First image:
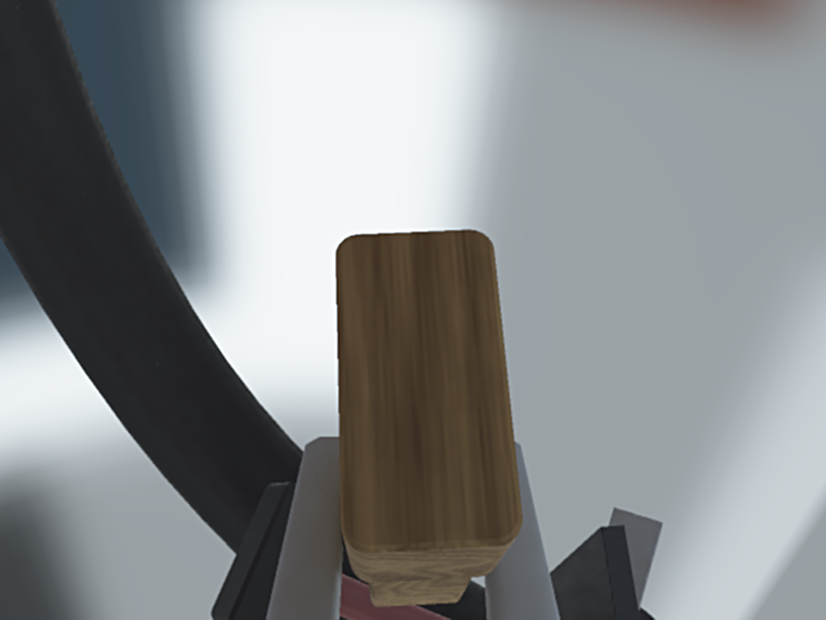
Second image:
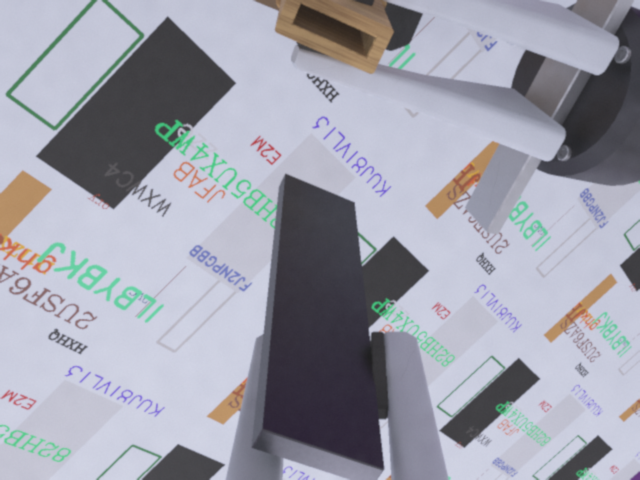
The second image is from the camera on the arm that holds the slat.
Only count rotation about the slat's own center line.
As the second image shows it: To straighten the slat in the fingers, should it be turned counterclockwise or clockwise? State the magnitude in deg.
26 degrees counterclockwise
